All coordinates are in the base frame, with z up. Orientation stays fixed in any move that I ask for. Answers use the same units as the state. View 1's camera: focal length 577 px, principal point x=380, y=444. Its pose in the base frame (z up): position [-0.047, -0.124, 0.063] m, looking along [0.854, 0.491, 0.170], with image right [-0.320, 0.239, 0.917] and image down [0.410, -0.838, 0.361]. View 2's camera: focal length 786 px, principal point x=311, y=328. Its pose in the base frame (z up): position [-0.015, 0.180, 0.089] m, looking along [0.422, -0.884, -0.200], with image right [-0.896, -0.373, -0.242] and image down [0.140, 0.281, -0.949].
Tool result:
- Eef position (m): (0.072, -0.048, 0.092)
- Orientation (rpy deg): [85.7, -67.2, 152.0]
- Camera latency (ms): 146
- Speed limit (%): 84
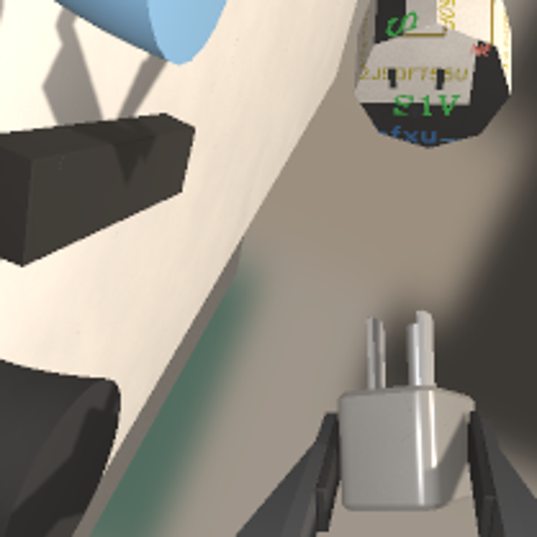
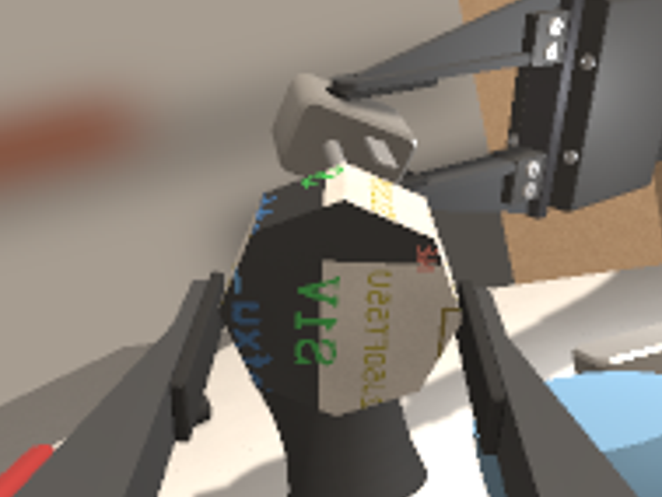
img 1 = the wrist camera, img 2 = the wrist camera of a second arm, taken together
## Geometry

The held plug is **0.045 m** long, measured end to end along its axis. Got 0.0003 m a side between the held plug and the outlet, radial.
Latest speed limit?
84%
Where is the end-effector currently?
(0.072, -0.048, 0.092)
